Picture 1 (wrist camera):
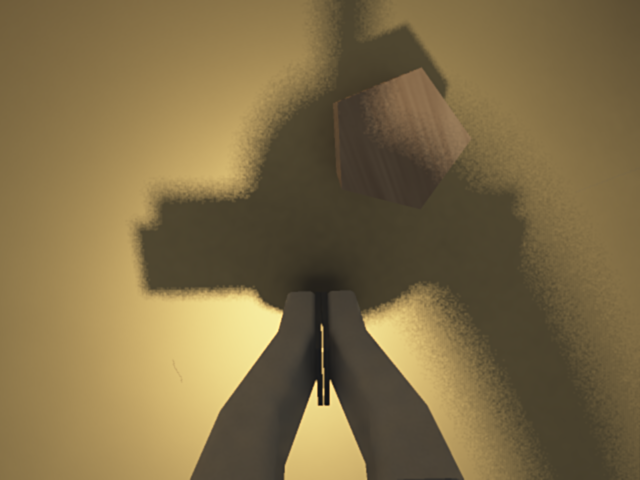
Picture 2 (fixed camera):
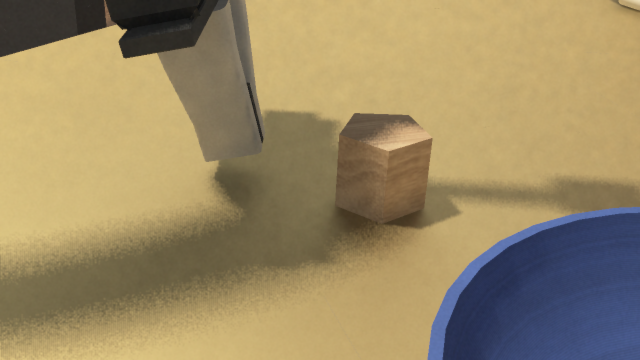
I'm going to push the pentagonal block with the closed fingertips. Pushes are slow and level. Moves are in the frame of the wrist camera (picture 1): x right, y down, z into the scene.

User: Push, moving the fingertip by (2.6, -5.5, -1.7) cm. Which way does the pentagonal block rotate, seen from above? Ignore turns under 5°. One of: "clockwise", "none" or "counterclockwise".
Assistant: counterclockwise

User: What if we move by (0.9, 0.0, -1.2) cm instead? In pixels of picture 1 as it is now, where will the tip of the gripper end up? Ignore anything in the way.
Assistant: (350, 326)
